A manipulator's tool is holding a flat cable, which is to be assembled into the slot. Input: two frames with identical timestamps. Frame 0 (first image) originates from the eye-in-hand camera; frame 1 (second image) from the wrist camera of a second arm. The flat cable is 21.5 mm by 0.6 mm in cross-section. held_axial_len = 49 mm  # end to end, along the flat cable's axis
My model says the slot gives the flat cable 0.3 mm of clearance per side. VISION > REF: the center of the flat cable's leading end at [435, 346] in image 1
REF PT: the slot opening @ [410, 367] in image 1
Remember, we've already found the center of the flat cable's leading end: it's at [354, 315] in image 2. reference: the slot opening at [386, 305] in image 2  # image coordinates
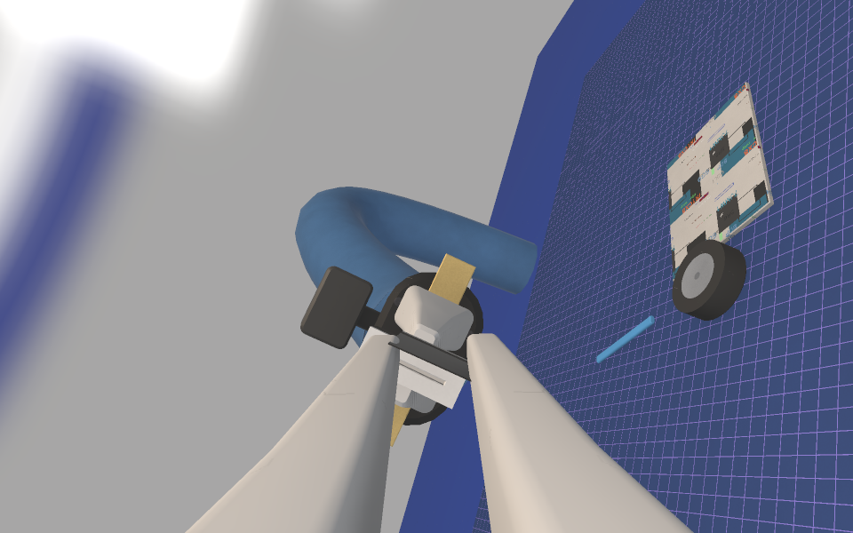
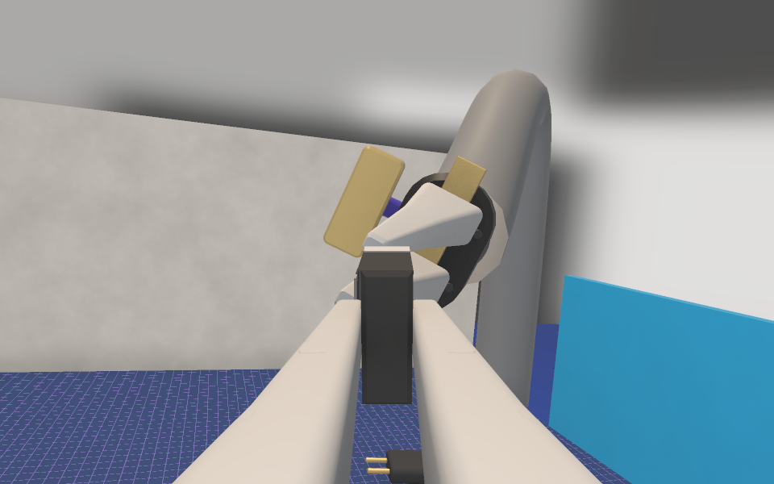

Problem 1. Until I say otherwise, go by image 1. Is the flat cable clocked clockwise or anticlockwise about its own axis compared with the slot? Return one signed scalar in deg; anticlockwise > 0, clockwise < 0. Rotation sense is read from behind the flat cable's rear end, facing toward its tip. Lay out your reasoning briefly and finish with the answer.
Across its tip, its midline runs from [403, 332] to [467, 361]
Matched to the slot, that would run from [403, 331] to [467, 361]
So it's rolled about 1° anticlockwise
=> 1
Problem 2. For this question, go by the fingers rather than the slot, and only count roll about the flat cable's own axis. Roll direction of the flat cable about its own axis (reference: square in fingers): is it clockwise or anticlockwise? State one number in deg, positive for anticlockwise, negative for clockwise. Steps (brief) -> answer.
Across its tip, its midline runs from [403, 332] to [467, 361]
Square in the fingers, that would run from [400, 346] to [470, 346]
So it's rolled about 25° clockwise
=> -25
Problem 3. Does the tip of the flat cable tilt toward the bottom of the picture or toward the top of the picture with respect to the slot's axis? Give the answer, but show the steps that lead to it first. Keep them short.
Tip at [435, 346]
30 mm back along its center line: [434, 356]
If it were straight, that would be at [436, 351]
The difference has a component of 4.4 px toward the bottom of the picture
At about 4.14 px/mm, that's 4.4 / 4.14 = 1.1 mm
Its rear end leans asin(1.1 / 30) = 2° that way, so its tip points toward the top of the picture
=> Up
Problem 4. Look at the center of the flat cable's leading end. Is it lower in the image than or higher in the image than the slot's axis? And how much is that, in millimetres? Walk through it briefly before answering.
Tip at [435, 346], slot at [410, 367]
Gap along the axis ≈ 2.8 mm
Pushed straight in, it lands at [435, 346]
Its miss has a component of 21.3 px toward the top of the picture
Scale that way ≈ 3.38 px/mm
Offset = 21.3 / 3.38 = 6.3 mm
=> Higher, 6.3 mm
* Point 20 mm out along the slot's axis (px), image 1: [407, 373]
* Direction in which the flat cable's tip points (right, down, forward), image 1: [0.02, 0.06, 1.00]
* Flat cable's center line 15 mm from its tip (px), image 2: [359, 298]
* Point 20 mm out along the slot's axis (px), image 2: [386, 282]
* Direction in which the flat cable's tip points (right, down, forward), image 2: [-0.04, 0.22, -0.97]
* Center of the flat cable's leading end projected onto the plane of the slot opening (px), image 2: [354, 319]
